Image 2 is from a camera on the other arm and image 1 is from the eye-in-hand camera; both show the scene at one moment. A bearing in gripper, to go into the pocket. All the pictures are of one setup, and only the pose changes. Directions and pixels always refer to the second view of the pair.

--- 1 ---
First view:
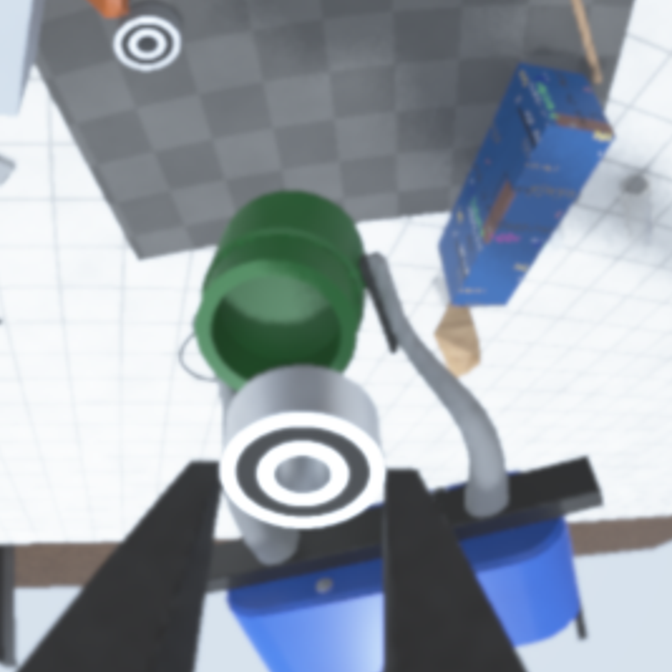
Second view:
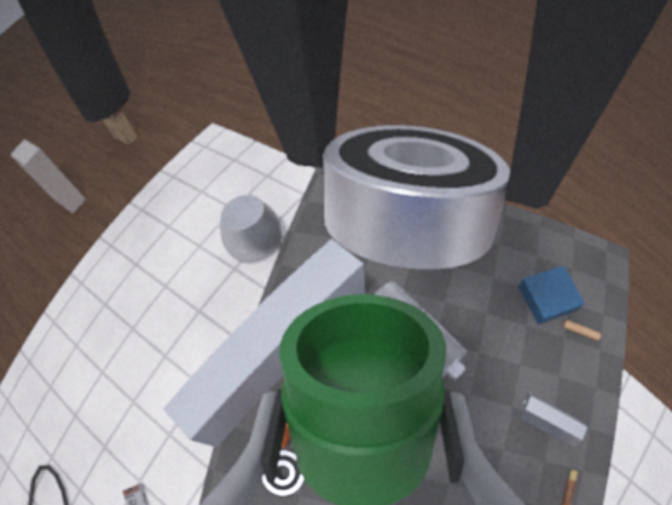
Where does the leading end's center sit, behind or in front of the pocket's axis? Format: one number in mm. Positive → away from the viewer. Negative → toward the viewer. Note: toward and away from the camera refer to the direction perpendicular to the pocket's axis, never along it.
-3.2
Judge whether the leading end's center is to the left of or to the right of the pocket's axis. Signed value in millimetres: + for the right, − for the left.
7.9
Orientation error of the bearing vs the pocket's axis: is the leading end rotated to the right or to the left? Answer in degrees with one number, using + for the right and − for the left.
-2.1
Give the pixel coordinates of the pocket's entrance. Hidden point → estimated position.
[362, 342]
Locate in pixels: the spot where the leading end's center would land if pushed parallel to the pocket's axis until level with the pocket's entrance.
[399, 354]
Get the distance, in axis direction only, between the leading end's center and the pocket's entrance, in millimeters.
31.0

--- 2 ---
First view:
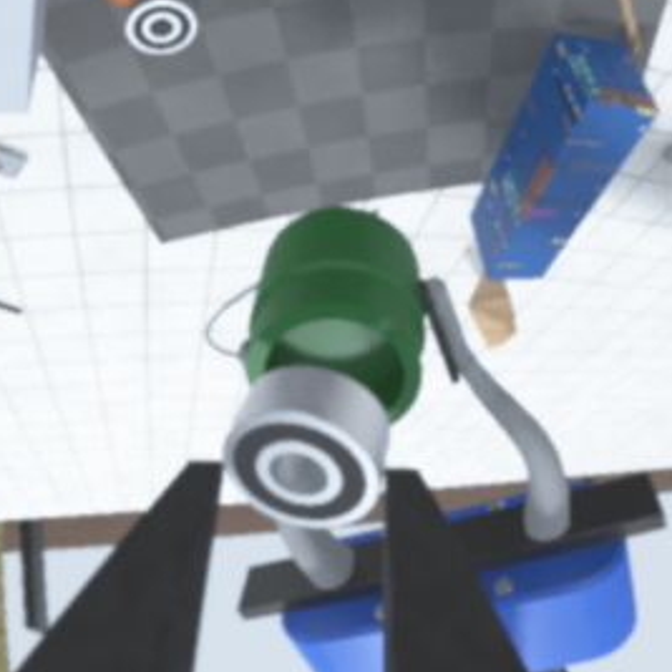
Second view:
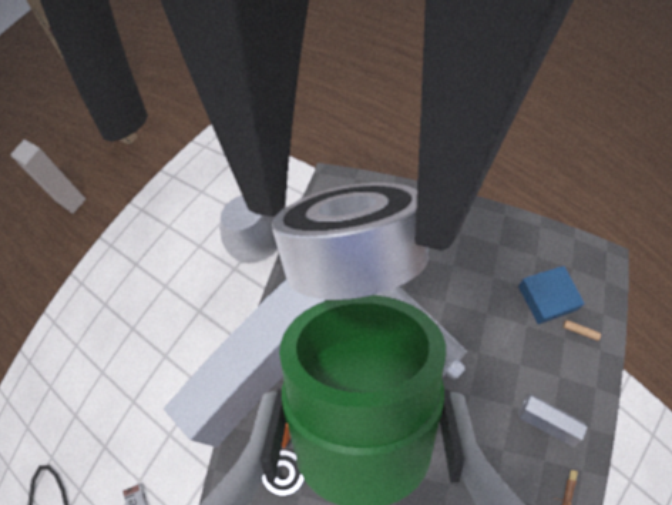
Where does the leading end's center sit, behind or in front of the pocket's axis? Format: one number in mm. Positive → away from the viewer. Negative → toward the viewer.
3.9
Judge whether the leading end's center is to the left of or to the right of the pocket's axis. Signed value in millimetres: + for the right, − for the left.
-1.1
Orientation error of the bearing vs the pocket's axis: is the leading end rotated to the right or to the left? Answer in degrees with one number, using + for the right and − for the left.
8.9
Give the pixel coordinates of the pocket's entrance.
[362, 342]
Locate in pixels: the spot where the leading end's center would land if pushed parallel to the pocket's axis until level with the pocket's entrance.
[357, 331]
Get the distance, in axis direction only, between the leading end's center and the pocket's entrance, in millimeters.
18.0

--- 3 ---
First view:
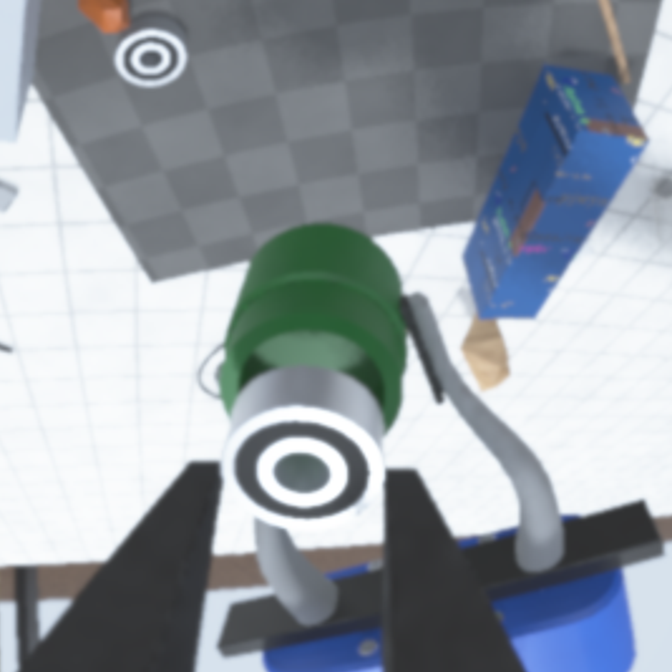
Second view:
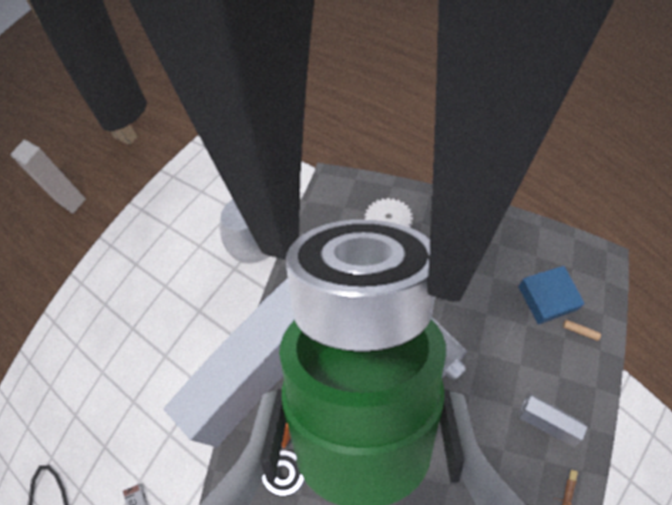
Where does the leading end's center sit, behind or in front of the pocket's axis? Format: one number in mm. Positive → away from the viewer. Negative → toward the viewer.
0.0
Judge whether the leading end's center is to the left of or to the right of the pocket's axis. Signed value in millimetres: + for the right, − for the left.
0.0
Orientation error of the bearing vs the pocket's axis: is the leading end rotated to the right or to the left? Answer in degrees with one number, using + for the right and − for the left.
0.0
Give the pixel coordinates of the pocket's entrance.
[362, 342]
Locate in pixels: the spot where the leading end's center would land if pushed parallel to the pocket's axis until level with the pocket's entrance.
[362, 342]
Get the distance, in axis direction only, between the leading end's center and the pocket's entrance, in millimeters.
10.7
